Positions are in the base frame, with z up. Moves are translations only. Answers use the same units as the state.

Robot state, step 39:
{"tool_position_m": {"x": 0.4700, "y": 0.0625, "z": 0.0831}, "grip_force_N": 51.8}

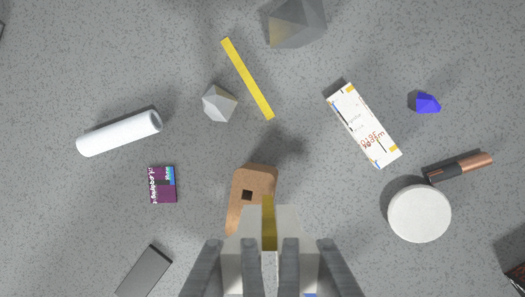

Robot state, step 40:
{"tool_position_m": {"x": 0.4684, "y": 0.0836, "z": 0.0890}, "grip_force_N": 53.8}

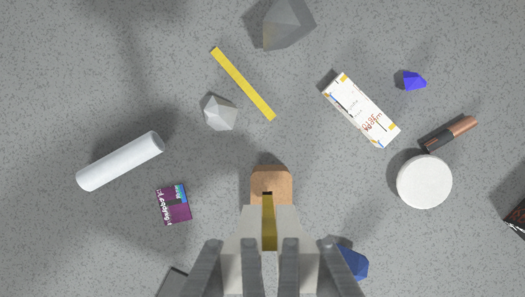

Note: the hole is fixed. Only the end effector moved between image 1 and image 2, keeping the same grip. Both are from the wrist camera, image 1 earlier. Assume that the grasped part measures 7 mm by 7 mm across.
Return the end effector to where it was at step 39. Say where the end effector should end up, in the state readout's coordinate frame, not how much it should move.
{"x": 0.4700, "y": 0.0625, "z": 0.0831}
